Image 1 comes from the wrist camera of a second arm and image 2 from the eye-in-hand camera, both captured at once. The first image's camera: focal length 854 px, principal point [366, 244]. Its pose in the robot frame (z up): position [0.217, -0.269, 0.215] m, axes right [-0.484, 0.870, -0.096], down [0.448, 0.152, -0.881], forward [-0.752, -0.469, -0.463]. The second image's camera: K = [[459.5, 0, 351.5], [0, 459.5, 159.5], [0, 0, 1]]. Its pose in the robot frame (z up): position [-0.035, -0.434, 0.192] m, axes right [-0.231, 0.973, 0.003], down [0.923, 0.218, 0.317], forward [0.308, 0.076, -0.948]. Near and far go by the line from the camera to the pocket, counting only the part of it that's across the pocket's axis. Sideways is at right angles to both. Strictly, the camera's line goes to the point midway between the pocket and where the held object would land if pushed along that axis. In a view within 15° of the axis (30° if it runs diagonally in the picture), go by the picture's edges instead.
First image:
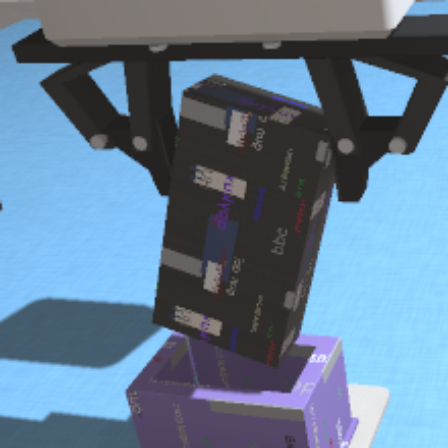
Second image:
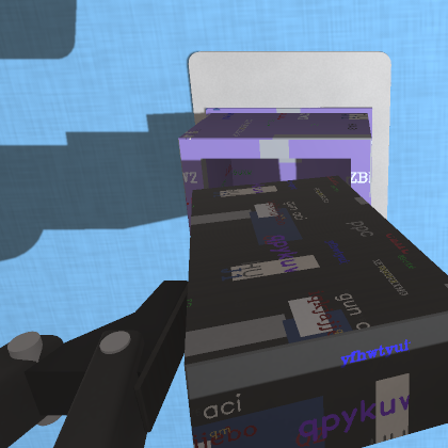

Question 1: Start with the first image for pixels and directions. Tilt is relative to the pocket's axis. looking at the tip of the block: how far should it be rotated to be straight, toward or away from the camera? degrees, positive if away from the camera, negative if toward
-5°
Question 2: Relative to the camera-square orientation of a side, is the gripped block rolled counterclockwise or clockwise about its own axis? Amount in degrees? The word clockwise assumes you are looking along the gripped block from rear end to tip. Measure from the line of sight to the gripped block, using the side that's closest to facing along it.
18° clockwise
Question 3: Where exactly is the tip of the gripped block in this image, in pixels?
[227, 330]
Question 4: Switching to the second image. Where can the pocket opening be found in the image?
[277, 195]
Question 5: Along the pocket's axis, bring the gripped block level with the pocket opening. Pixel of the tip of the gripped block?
[277, 197]
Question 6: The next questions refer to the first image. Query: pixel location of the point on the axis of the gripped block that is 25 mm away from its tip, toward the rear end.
[238, 268]
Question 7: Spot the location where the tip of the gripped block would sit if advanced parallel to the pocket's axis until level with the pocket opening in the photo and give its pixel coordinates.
[234, 363]
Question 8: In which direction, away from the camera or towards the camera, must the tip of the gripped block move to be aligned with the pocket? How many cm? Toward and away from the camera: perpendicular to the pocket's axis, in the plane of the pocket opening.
0.05 cm away
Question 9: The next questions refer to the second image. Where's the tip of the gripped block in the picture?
[270, 214]
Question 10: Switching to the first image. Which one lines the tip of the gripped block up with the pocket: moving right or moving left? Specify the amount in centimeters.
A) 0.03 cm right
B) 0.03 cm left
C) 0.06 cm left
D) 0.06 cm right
D
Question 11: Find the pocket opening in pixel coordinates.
[235, 362]
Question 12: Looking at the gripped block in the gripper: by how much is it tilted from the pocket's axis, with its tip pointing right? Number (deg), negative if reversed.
-18
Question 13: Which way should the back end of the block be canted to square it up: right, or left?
It should be canted left.
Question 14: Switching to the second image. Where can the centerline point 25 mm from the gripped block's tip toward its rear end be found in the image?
[283, 245]
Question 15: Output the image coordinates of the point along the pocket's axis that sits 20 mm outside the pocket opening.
[268, 220]
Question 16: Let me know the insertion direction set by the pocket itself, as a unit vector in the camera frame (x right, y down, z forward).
[0.00, -0.32, 0.95]
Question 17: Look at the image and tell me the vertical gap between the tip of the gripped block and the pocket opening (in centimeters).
1.41
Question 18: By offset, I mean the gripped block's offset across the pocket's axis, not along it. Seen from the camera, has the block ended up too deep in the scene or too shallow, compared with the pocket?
Too deep
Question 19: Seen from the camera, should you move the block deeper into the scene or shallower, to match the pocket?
Shallower
